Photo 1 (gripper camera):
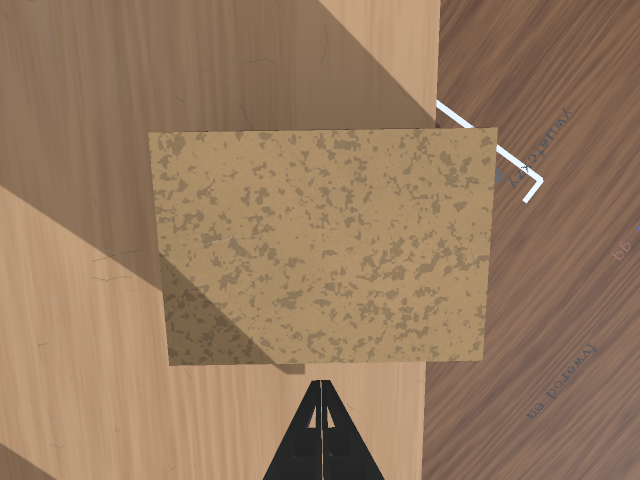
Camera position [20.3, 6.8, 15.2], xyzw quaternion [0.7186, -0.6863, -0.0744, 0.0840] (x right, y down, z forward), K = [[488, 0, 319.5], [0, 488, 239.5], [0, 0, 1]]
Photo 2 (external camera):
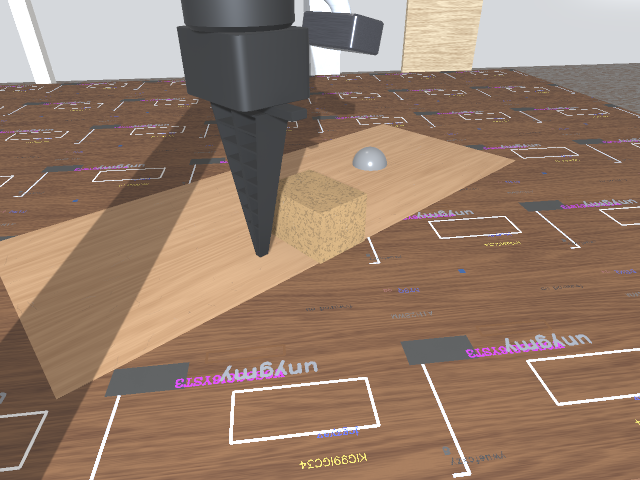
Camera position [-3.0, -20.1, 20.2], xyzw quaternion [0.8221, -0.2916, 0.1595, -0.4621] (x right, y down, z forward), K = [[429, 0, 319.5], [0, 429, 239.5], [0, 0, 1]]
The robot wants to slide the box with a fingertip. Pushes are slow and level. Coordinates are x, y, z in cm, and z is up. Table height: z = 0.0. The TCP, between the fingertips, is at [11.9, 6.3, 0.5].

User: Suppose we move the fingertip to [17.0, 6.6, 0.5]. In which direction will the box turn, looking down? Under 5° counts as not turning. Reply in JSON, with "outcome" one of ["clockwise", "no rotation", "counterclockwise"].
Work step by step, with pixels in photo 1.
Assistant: The push goes from [321, 391] to [319, 239].
In photo 1, it goes mostly up.
The center of mass is at [323, 231]. Projected to the push's height, it's at [322, 219].
The push's line passes through the center of mass.
Pushing up, through the center of mass, slides it with almost no turn.
Answer: {"outcome": "no rotation"}
